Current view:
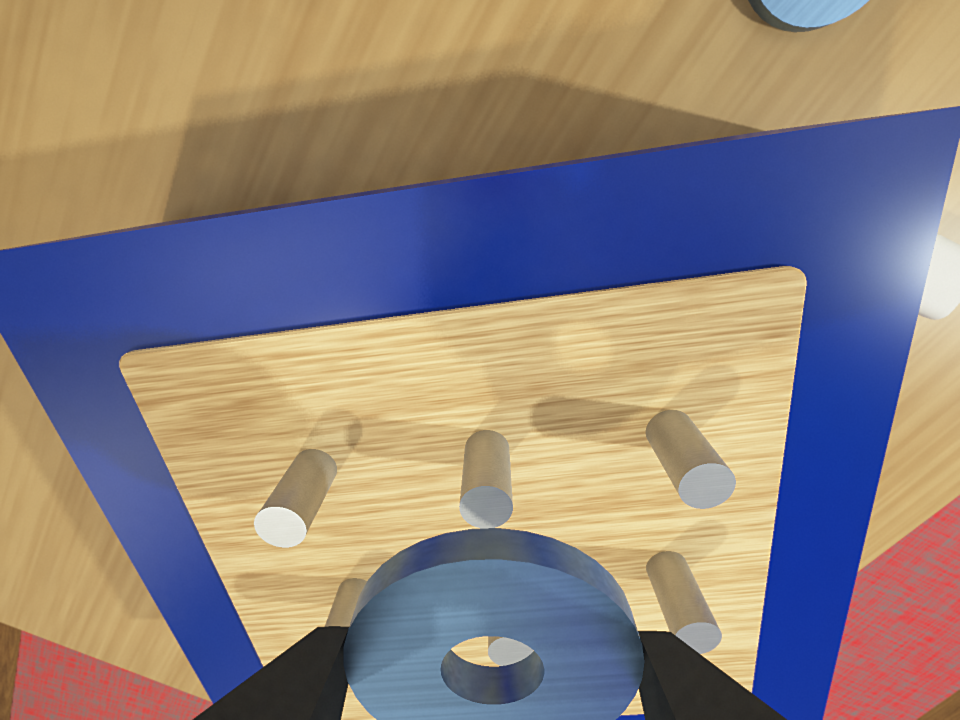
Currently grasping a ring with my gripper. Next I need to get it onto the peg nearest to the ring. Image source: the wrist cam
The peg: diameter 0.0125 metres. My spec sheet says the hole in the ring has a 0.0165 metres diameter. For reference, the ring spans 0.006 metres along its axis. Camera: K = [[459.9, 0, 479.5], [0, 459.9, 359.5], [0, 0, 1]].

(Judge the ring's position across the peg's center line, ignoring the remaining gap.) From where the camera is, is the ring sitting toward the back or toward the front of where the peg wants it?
back
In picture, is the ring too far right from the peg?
Yes
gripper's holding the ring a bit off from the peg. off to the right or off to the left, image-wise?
to the right
